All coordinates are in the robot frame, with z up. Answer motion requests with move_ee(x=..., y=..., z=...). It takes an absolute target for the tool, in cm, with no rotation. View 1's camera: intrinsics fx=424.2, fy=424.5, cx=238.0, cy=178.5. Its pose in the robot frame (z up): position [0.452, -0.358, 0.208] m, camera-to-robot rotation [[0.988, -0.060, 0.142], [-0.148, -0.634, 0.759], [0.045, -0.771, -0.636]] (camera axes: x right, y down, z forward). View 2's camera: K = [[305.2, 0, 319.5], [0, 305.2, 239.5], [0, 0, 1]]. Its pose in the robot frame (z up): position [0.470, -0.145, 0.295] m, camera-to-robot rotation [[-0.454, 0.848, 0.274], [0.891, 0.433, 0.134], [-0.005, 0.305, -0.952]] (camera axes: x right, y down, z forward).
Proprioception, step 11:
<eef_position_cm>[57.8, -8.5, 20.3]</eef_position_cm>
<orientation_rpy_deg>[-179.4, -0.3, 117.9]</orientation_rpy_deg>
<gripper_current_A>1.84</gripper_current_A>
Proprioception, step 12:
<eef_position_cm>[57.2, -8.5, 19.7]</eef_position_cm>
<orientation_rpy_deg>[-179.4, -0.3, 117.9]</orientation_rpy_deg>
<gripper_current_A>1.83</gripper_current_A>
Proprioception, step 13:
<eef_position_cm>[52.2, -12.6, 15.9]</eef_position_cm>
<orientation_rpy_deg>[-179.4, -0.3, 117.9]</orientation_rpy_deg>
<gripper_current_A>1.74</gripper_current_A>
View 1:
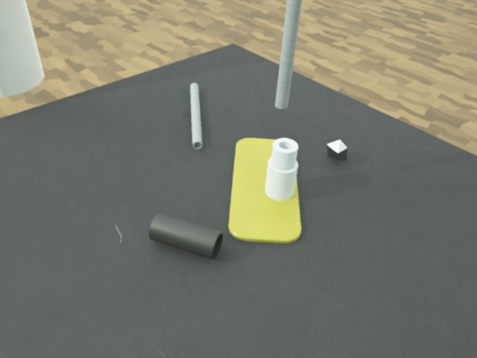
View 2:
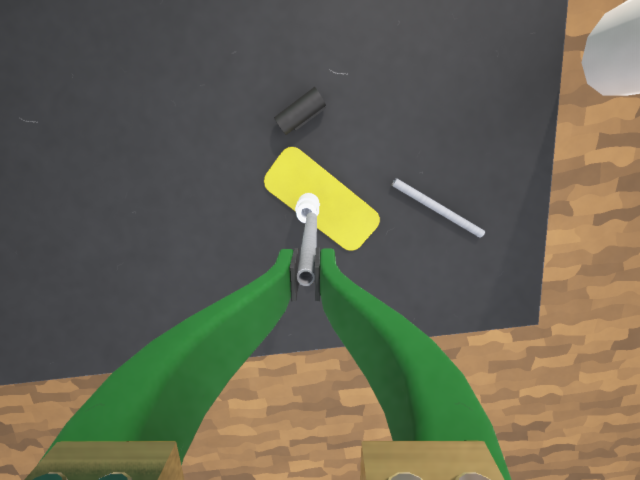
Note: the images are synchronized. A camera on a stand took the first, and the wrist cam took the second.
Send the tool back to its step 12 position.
move_ee(x=57.2, y=-8.5, z=19.7)
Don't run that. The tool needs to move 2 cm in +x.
move_ee(x=54.2, y=-12.6, z=15.9)
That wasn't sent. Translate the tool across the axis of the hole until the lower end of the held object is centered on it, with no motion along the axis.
move_ee(x=52.7, y=-12.9, z=15.9)
